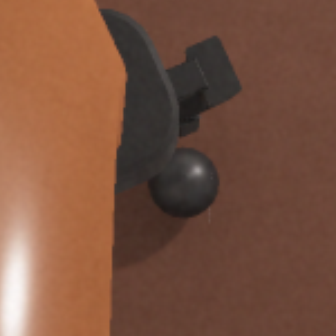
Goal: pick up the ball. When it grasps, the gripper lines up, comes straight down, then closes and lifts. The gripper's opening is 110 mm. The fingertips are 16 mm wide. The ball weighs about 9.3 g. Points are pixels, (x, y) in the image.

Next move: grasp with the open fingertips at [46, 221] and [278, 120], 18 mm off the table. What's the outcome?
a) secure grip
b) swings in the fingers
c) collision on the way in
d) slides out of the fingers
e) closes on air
a
